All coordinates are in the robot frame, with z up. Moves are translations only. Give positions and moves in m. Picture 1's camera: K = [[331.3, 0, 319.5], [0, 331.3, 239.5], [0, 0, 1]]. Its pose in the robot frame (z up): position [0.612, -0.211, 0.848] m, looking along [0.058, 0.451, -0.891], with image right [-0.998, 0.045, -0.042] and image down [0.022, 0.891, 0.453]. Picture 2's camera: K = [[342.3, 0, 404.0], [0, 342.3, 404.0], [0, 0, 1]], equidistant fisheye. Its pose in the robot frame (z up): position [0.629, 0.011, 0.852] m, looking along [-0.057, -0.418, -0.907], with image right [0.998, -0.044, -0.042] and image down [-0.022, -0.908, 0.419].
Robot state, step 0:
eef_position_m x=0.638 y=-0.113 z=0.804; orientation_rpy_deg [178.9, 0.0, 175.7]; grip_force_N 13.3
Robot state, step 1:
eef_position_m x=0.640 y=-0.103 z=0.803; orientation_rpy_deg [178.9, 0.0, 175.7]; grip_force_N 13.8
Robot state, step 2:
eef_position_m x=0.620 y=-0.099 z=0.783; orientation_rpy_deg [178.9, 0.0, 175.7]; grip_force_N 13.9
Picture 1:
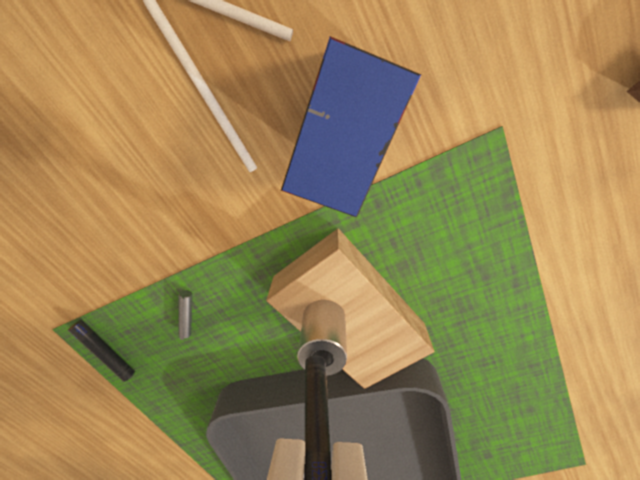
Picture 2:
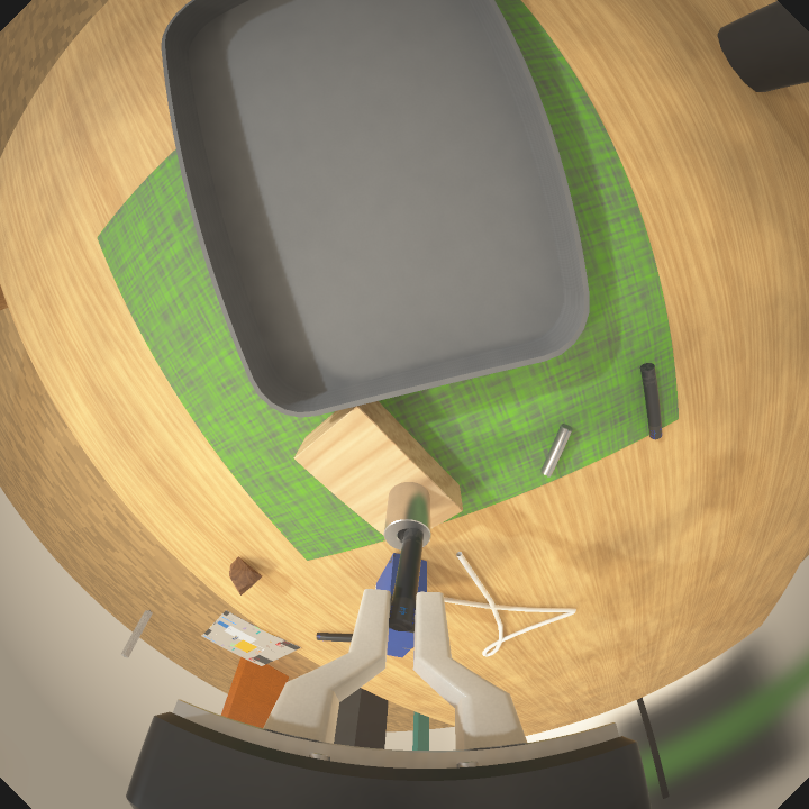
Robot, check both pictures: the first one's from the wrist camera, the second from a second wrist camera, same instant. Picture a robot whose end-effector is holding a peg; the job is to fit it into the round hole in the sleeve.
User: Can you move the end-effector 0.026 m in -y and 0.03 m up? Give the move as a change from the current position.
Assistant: x=0.000 y=-0.026 z=0.030
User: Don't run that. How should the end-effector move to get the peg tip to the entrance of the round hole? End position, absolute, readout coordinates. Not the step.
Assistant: x=0.617 y=-0.100 z=0.782
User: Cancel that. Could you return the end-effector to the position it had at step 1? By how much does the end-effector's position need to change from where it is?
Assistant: x=0.020 y=-0.004 z=0.020
